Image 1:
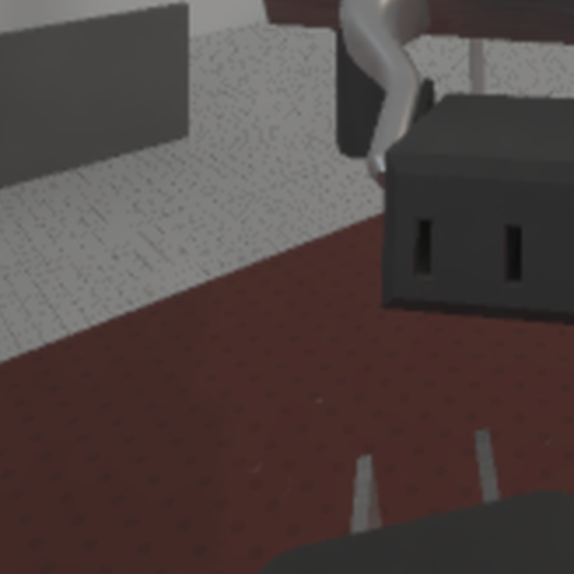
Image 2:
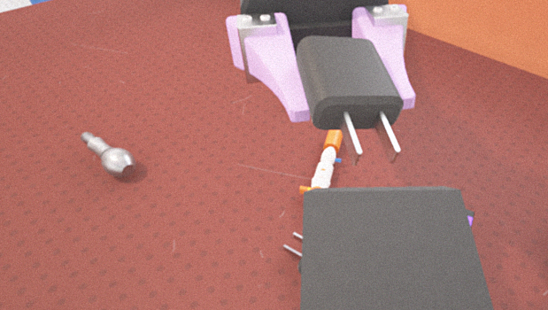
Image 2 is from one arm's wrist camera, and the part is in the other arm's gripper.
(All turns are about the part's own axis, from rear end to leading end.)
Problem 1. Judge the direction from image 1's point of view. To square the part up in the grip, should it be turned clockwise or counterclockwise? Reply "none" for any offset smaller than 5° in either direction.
clockwise

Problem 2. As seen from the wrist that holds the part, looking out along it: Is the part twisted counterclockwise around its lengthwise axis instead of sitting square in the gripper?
yes

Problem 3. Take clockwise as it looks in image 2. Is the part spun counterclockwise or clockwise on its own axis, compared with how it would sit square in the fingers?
clockwise
